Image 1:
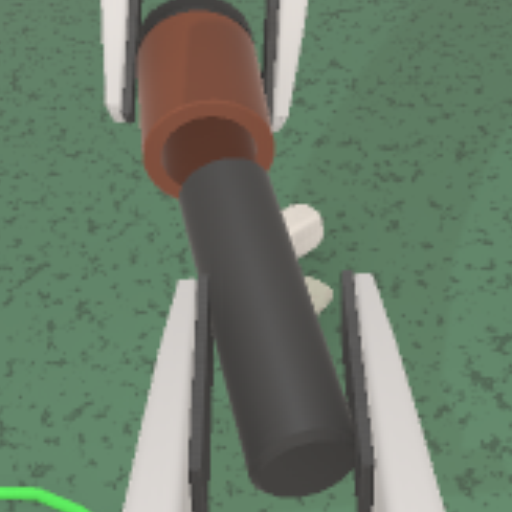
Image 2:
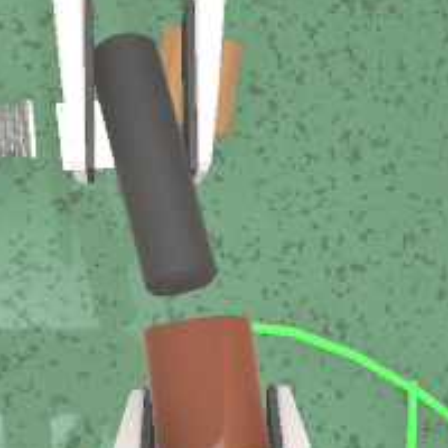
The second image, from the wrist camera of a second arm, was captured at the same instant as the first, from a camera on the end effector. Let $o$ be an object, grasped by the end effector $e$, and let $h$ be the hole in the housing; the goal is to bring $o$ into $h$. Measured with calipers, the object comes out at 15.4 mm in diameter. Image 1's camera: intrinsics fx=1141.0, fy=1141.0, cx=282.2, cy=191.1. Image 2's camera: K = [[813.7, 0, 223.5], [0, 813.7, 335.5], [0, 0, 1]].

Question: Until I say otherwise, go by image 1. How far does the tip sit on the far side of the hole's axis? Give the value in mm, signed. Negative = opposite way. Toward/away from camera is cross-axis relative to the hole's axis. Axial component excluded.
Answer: 1
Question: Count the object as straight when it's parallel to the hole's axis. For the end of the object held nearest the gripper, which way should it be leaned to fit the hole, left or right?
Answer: left
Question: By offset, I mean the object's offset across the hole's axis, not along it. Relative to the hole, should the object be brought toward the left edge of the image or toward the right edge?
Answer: It should be brought toward the left edge.
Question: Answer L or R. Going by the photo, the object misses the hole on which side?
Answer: R
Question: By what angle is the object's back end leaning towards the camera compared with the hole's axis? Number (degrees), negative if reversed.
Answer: -5
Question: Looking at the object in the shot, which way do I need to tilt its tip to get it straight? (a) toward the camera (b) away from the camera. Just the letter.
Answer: b
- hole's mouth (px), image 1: [209, 155]
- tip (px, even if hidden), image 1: [223, 188]
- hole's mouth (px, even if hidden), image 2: [196, 325]
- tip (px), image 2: [183, 286]
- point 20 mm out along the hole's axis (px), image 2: [183, 229]
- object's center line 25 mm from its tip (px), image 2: [154, 173]
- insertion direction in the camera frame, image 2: [0.14, 0.99, -0.10]
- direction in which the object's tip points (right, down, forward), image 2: [0.25, 0.95, -0.16]
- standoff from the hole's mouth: 8 mm
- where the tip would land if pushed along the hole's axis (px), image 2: [188, 326]
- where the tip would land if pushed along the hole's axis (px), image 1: [219, 156]
